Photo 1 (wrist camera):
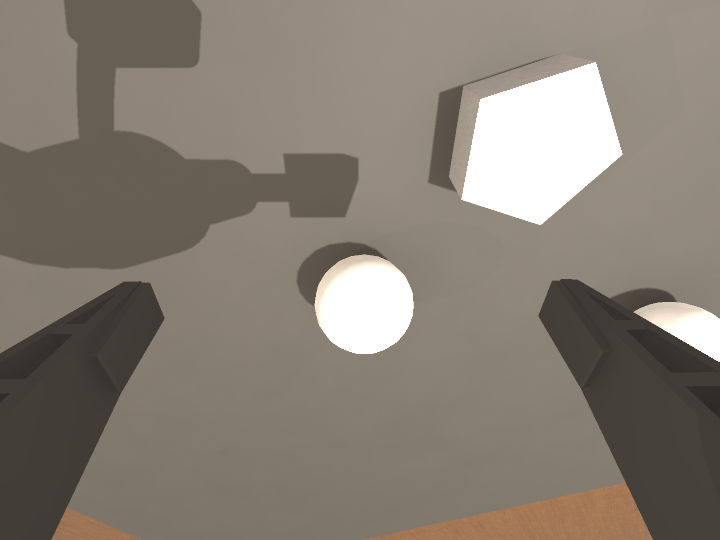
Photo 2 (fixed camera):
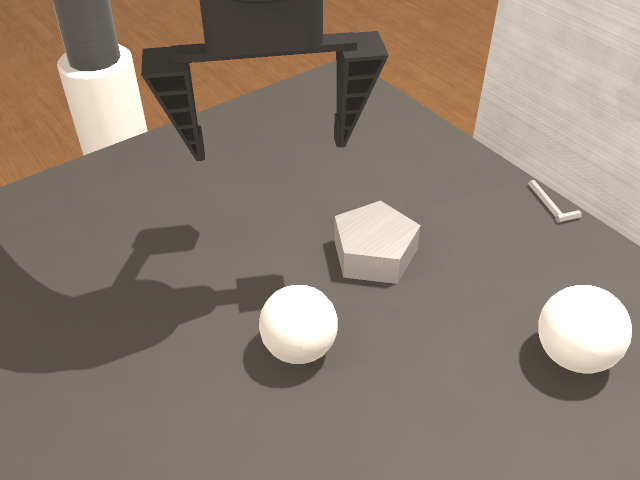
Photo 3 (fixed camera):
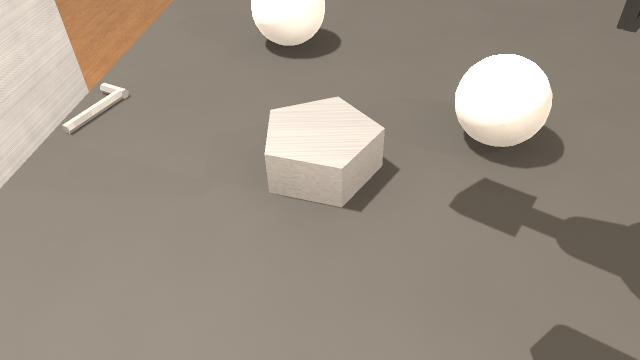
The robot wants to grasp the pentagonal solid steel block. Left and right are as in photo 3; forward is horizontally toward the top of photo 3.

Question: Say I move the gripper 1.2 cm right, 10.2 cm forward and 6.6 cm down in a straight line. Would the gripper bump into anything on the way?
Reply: No.
